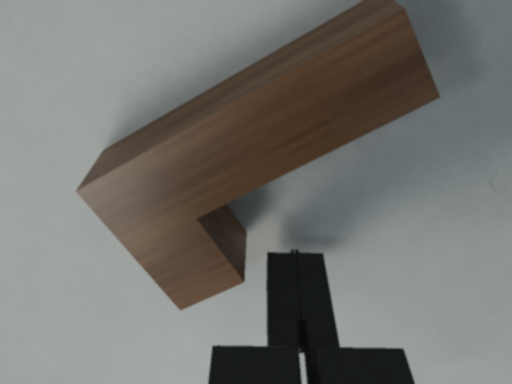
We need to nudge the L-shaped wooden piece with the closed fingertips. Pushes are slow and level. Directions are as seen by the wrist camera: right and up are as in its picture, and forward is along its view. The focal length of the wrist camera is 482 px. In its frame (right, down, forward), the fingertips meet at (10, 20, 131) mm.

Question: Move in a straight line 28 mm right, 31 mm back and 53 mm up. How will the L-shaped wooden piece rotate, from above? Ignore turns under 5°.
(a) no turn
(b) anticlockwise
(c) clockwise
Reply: b
